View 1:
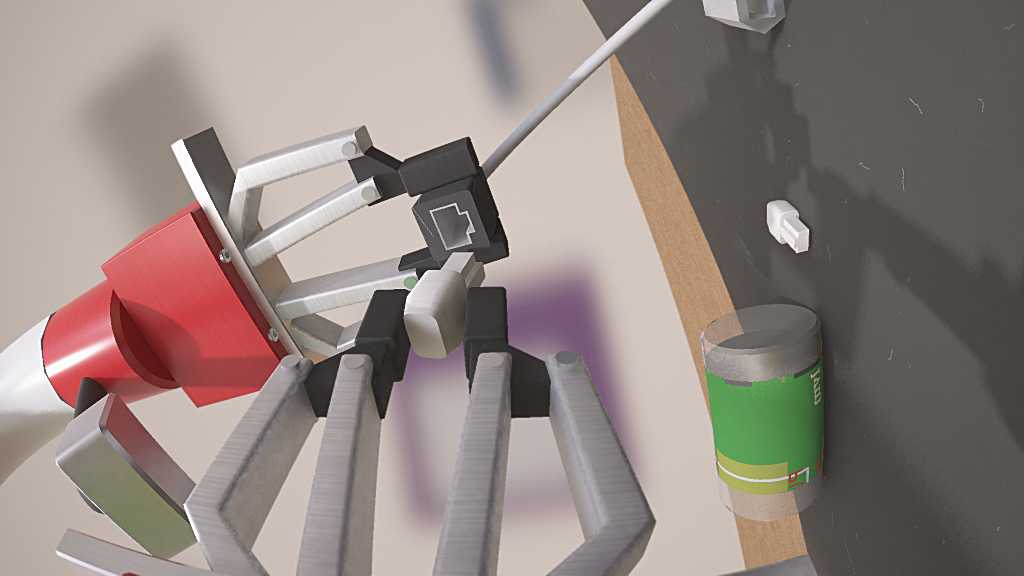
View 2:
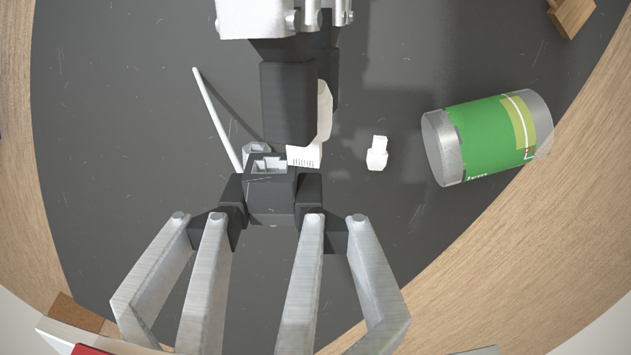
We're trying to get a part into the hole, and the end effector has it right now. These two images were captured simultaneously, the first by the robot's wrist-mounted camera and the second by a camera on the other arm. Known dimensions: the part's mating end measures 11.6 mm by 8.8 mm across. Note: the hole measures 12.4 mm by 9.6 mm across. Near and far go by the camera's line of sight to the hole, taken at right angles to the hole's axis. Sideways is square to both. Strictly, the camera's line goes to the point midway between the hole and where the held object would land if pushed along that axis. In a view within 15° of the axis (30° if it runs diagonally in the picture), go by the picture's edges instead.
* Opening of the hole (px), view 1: (450, 227)
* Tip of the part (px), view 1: (467, 268)
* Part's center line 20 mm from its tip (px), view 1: (442, 307)
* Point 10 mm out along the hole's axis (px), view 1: (443, 242)
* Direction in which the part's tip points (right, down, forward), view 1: [0.26, -0.55, 0.79]
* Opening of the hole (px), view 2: (269, 166)
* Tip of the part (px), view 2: (305, 160)
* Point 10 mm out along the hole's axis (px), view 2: (267, 144)
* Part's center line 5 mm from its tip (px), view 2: (304, 150)
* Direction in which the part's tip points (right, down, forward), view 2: [0.01, 0.65, 0.76]
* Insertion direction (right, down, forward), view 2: [0.00, 0.77, 0.63]
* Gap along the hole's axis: 2.4 mm
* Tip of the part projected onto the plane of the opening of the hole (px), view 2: (305, 165)
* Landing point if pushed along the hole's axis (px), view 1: (468, 265)
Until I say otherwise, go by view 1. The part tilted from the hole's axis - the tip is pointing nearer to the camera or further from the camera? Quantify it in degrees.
6° nearer
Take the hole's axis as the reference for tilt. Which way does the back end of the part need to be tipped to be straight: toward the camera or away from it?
The back end needs to be tipped toward the camera.
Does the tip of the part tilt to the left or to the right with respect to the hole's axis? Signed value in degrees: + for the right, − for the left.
8
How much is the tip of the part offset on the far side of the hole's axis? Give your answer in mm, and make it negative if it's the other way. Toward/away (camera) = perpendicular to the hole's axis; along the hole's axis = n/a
9.8
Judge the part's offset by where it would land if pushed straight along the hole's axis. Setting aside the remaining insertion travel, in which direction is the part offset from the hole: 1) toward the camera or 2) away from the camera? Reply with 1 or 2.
2
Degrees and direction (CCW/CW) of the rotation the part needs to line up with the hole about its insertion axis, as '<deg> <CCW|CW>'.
10 CCW
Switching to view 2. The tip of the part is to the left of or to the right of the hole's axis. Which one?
Right
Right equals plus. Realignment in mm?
-13.4 mm
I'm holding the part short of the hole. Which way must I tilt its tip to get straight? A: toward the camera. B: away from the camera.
A
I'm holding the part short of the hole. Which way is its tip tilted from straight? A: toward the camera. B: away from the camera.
B
